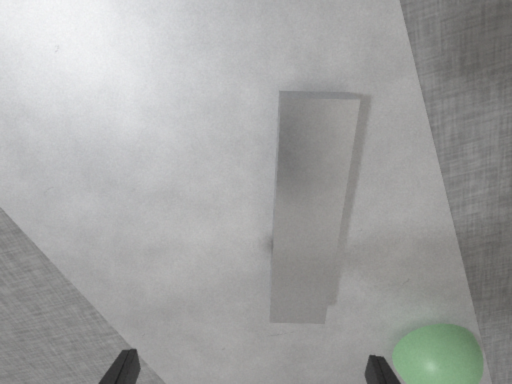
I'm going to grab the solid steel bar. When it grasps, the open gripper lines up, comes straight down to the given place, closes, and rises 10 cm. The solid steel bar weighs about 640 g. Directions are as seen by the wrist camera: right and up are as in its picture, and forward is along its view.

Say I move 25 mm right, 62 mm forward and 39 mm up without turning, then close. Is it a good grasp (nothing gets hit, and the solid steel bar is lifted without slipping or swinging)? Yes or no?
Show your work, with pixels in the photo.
Open fingertips: [227, 227] and [375, 231]
Their height above the table: 12 mm
Way in: clear.
The fingers overlap it by 5 mm from their tips.
Width at the pads: 34 mm
Once gripped, the pads press on it head-on.
Weight: about 640 g
Center of mass: [304, 222], 3 mm horizontally from the middle of where it's gripped
The pads can hold that.
Answer: Yes

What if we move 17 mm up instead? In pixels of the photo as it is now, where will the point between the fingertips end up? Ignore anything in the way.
[252, 312]

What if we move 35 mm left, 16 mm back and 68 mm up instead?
[135, 164]
